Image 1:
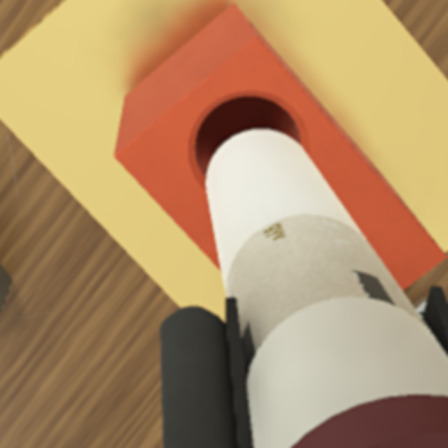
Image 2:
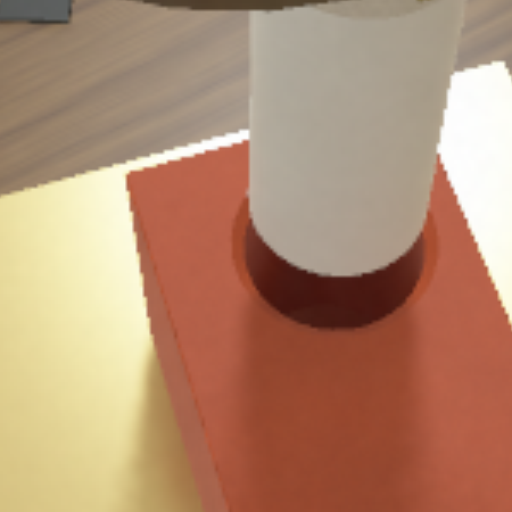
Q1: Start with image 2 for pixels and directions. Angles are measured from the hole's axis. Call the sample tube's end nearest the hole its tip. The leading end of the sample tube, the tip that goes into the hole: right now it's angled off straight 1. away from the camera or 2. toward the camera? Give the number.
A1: 2

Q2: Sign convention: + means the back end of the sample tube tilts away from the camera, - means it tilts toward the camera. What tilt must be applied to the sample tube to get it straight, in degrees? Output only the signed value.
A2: -4

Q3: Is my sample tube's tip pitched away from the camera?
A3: No.

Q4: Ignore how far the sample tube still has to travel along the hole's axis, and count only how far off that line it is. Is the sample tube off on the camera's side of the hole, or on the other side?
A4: the camera's side

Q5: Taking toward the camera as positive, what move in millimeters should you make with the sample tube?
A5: -2 mm
